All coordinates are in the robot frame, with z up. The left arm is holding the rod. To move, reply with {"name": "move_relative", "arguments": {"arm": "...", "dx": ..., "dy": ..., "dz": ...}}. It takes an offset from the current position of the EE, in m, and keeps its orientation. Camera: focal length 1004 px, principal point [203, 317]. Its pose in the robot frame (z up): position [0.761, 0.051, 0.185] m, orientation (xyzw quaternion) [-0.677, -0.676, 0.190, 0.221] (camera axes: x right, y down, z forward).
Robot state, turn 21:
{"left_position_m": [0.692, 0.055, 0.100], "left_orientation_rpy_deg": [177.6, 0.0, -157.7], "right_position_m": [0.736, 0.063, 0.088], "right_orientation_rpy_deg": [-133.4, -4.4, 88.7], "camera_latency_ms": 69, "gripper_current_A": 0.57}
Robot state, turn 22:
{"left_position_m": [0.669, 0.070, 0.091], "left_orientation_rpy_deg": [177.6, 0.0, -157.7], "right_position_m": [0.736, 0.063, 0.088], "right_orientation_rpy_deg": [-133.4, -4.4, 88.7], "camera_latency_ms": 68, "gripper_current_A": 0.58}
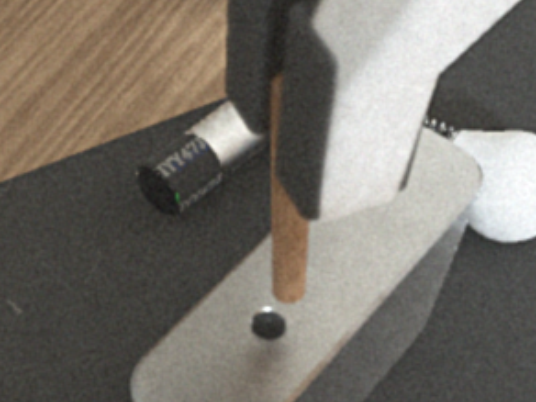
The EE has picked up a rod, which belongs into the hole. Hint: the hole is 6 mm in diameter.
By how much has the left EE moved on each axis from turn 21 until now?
[-0.023, 0.015, -0.009]
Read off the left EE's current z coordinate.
0.091 m
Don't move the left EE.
{"name": "move_relative", "arguments": {"arm": "left", "dx": 0.000, "dy": 0.000, "dz": 0.000}}
